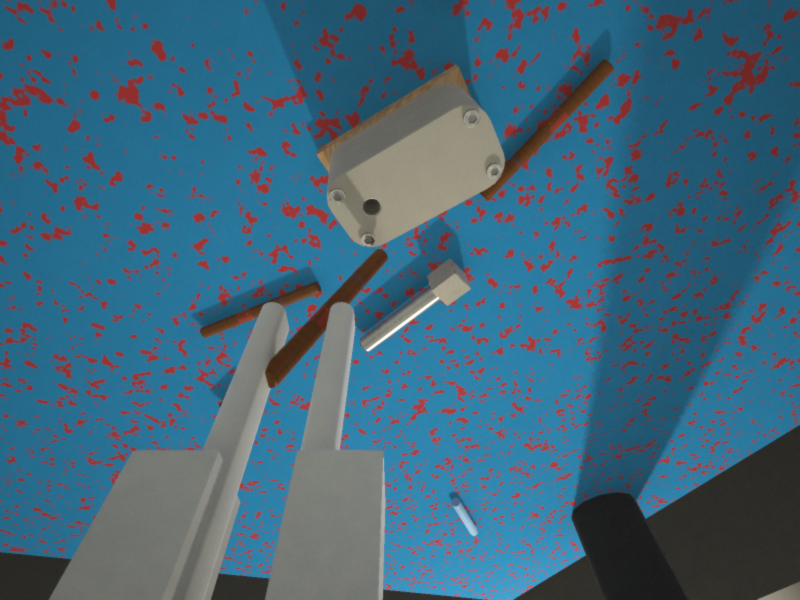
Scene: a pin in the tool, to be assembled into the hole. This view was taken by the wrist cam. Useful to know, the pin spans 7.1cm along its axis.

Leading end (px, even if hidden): (381, 255)
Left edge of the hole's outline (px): (362, 208)
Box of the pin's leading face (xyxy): [375, 249, 387, 261]
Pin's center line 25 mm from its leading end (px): (350, 289)
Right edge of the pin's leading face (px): (387, 256)
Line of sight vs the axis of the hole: 26°
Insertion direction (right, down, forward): [-0.10, -0.61, 0.79]
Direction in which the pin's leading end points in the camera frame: [0.40, -0.55, 0.74]
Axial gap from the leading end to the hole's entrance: 5.0 mm
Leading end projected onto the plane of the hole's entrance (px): (380, 248)
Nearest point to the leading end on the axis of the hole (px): (372, 213)
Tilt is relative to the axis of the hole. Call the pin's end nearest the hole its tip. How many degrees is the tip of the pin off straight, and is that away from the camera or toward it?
4°, away from the camera
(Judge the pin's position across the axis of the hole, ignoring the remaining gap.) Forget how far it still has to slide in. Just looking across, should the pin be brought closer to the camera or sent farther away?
closer
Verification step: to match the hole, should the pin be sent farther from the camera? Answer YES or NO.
NO
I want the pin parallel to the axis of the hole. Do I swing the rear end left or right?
Right
